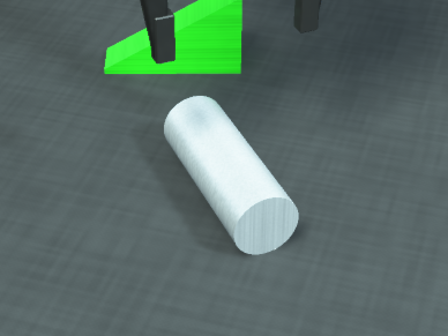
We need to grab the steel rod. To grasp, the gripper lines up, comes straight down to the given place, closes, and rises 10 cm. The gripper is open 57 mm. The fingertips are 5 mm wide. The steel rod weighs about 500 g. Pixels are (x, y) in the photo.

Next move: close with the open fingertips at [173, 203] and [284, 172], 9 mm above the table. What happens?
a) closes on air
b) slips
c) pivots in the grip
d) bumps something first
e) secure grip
e
